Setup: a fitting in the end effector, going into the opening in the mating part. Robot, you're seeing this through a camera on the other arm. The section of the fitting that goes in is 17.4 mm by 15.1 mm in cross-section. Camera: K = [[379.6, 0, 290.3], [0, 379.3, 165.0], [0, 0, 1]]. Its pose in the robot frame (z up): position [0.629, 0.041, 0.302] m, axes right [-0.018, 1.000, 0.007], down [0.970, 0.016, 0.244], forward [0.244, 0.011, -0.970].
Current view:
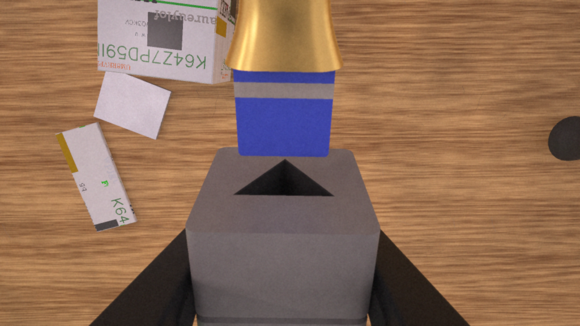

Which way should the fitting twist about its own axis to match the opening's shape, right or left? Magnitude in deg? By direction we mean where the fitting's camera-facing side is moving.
0°
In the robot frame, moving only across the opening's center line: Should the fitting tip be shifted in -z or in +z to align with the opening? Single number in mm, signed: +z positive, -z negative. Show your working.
Move right ≈ 0.2 mm, along [0.00, 1.00, -0.01]
Move away from the camera ≈ -0.2 mm, along [-0.20, -0.01, -0.98]
z: 0.2 × -0.01 + -0.2 × -0.98 = 0.2 mm
=> 0.2
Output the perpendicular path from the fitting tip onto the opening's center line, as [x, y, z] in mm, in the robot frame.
[0.0, 0.2, 0.2]
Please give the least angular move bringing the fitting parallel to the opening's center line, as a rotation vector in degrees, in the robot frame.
[0, -7, 0]
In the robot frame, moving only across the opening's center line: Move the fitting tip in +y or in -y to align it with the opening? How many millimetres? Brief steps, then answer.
Move right ≈ 0.2 mm, along [0.00, 1.00, -0.01]
Move away from the camera ≈ -0.2 mm, along [-0.20, -0.01, -0.98]
y: 0.2 × 1.0 + -0.2 × -0.01 = 0.2 mm
=> +y, 0.2 mm
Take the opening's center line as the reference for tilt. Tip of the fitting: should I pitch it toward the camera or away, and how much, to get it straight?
Toward, 7°
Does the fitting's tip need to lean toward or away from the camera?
It needs to lean toward the camera.
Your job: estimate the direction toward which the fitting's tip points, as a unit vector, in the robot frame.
[0.95, 0.00, -0.31]
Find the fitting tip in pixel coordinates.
(283, 144)
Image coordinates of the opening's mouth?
(284, 181)
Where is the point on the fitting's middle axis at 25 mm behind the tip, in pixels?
(285, 16)
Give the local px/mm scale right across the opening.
4.6
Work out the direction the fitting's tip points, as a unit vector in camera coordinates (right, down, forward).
[-0.02, 0.85, 0.53]
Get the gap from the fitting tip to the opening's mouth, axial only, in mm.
8.6 mm
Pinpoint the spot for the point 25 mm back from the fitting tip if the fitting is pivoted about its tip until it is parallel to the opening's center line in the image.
(285, 14)
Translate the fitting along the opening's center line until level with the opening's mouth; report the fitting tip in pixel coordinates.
(283, 181)
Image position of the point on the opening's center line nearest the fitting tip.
(284, 144)
